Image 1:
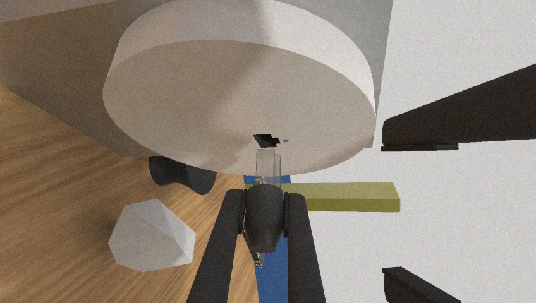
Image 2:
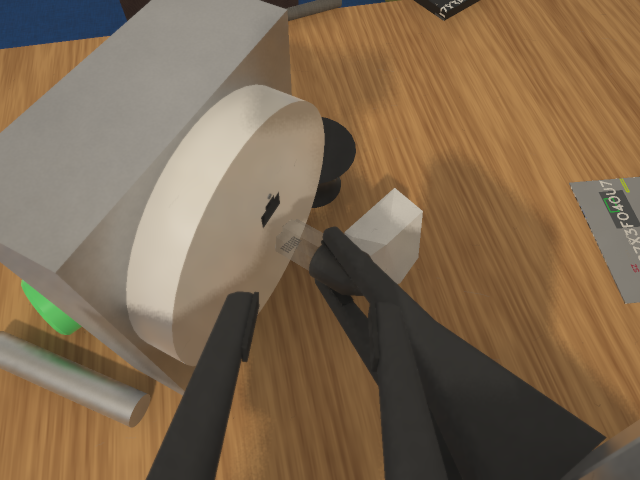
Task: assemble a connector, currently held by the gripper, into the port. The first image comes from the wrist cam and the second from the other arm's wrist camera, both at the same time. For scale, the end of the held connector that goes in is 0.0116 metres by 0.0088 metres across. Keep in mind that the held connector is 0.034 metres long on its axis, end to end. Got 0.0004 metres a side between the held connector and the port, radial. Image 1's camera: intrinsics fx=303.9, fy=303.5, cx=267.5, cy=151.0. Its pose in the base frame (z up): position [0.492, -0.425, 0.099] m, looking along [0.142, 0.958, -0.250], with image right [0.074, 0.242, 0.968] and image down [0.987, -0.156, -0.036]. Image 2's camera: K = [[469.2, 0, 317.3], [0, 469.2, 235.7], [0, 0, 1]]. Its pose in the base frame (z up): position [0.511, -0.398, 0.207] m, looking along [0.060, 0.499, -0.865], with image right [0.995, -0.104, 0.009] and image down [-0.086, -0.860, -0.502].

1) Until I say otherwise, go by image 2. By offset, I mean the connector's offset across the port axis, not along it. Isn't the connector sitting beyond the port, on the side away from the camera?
No

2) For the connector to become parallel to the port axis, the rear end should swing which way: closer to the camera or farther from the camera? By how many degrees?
Farther, 9°

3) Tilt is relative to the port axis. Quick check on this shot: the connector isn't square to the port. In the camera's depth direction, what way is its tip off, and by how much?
Away from the camera, 9°

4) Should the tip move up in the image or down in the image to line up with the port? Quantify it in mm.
Up, 5.5 mm

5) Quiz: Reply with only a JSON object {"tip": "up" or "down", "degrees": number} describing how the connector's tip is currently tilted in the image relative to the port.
{"tip": "up", "degrees": 5}

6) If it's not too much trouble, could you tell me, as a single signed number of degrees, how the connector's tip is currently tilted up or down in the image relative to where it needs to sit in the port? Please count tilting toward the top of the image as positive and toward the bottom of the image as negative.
+5°

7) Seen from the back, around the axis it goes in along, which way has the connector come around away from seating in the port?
Clockwise

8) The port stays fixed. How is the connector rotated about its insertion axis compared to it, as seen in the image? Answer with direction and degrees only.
clockwise 16 degrees
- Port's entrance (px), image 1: (265, 141)
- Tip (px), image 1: (265, 157)
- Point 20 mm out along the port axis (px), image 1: (261, 187)
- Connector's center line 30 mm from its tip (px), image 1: (264, 236)
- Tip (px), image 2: (286, 234)
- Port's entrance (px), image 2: (270, 210)
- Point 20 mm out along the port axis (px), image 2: (320, 232)
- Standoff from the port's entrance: 10.6 mm
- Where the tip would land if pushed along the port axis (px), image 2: (259, 222)
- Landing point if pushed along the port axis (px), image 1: (267, 132)
